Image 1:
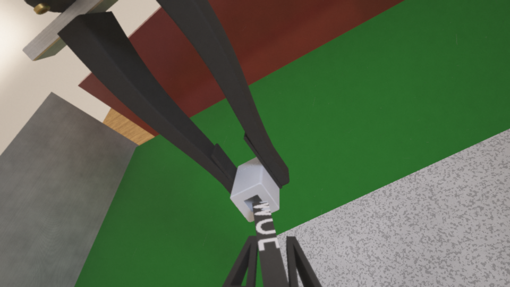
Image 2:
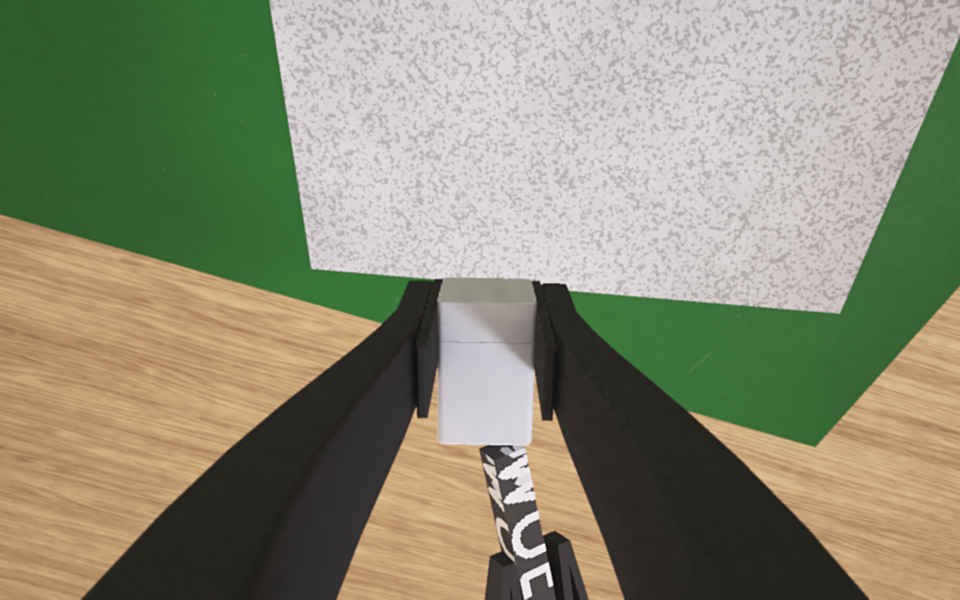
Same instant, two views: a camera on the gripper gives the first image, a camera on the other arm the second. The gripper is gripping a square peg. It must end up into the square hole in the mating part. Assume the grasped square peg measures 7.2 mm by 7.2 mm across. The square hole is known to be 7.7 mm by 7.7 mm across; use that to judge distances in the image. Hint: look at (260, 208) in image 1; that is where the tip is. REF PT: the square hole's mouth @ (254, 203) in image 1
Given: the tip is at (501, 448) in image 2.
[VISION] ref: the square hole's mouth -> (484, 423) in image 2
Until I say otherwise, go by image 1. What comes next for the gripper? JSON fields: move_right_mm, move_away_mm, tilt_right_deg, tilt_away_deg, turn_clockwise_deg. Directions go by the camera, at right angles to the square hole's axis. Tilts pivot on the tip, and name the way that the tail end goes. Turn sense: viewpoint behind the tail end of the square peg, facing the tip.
{"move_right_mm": -3.0, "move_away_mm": 1.9, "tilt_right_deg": -8, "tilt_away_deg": 10, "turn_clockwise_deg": -25}
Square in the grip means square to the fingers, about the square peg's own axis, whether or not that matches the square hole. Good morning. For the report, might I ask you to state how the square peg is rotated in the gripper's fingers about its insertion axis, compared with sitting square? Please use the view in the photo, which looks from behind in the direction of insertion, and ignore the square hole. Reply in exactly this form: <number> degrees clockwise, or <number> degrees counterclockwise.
6 degrees counterclockwise
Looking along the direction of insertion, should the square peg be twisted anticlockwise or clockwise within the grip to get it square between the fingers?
clockwise
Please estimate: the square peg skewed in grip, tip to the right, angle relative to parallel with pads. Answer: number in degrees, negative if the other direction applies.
-8
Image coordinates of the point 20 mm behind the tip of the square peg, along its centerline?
(266, 236)
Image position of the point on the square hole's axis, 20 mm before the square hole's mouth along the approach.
(251, 235)
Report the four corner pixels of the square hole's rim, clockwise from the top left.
(243, 201), (257, 194), (265, 206), (252, 212)
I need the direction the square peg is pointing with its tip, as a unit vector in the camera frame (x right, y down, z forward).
[-0.08, -0.30, 0.95]
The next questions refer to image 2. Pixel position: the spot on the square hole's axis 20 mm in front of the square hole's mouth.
(483, 510)
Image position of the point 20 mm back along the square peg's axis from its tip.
(519, 534)
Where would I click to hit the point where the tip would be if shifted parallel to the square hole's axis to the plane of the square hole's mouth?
(502, 423)
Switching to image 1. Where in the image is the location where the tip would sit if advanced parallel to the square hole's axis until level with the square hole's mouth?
(261, 201)
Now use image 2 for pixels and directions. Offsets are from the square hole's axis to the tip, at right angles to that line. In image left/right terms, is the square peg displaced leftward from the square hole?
No
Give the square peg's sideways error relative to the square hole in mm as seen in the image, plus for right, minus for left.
+3.5 mm
